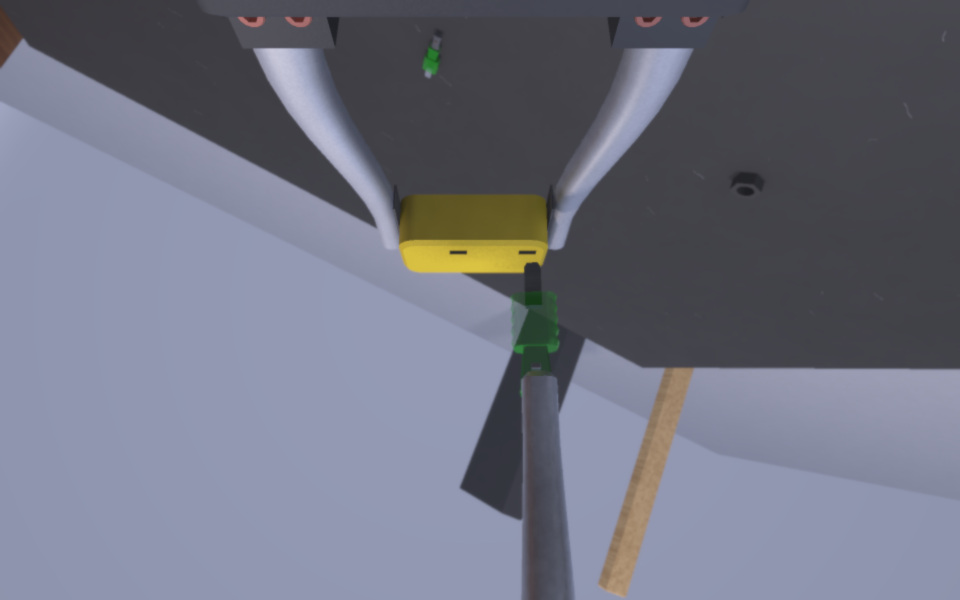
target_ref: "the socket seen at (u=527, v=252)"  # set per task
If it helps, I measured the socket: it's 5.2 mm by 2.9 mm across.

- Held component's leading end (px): (532, 263)
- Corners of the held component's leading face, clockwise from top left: (526, 262), (537, 262), (537, 264), (526, 265)
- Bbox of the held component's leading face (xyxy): [526, 262, 537, 265]
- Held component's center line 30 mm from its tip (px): (535, 363)
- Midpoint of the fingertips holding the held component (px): (538, 381)
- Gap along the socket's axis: 6 mm
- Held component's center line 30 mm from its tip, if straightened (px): (535, 369)
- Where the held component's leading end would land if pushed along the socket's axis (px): (531, 242)
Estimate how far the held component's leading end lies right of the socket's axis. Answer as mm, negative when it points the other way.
1
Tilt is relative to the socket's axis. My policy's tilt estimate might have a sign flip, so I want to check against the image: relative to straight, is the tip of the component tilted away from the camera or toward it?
The tip is tilted away from the camera.
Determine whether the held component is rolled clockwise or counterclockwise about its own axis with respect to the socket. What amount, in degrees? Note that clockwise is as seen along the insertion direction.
Unclear from this view: probably between 16° clockwise and 13° counterclockwise. A closer look or another angle would help.
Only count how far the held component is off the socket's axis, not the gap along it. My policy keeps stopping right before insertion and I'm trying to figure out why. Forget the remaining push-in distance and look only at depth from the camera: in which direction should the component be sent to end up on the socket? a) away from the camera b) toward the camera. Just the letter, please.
a
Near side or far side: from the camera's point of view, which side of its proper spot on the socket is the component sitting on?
Near side
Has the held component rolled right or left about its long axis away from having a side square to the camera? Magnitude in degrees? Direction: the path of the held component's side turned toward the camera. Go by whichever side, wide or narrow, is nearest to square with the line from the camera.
Can't tell exactly from this view: somewhere between 17° left and 12° right. I'd look again from closer, or from another side.
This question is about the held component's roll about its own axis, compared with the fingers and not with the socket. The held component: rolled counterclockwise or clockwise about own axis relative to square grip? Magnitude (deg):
Hard to tell from this view: probably between 19° clockwise and 10° counterclockwise. I'd look again from closer, or from another side.
